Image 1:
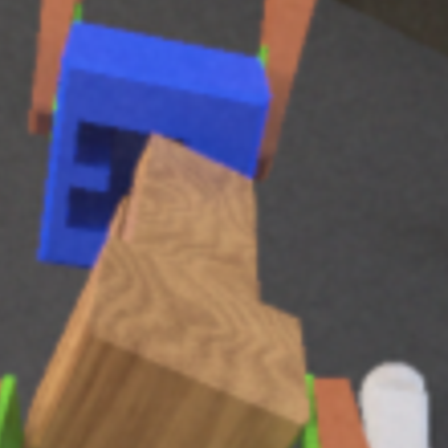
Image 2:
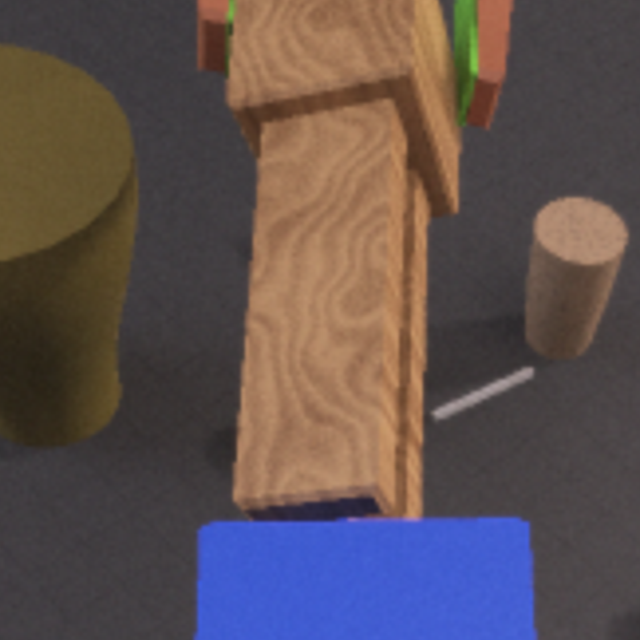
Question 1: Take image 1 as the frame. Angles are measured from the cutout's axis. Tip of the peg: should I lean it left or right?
Left.

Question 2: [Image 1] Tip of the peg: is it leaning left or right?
Right.

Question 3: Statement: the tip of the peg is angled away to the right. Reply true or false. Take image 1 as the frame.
true

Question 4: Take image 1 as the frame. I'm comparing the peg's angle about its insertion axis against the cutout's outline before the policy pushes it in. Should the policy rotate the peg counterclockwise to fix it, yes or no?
Yes.

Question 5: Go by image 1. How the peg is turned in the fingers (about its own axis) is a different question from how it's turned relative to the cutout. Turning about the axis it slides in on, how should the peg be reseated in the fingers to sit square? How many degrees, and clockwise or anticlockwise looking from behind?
27 degrees anticlockwise

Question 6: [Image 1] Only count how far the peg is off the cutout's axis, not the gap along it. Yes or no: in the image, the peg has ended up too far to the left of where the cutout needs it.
No
